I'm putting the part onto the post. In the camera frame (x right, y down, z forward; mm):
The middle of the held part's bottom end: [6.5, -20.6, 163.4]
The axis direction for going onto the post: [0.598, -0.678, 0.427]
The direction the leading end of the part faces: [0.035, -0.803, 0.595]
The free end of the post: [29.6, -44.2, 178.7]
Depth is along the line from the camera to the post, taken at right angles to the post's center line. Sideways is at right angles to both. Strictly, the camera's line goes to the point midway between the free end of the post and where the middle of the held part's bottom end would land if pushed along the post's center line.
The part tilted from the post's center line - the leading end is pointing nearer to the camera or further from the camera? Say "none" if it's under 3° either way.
further

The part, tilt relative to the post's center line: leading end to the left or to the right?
left

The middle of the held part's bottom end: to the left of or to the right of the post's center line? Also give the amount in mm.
left, 1.7 mm
